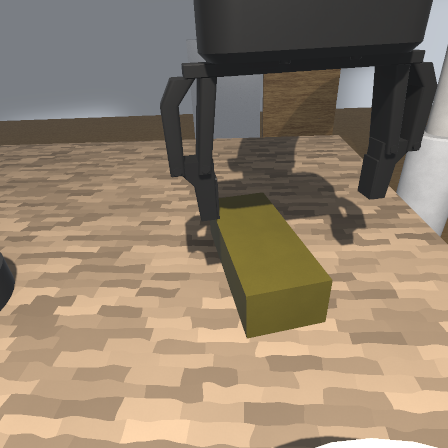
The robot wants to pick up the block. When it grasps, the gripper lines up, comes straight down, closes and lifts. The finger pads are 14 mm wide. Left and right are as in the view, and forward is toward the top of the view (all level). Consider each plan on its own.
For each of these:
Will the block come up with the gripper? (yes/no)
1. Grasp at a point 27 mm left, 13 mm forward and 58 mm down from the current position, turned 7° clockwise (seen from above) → yes
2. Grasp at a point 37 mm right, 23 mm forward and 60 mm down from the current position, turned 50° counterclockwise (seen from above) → no
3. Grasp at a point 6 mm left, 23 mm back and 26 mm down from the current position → no
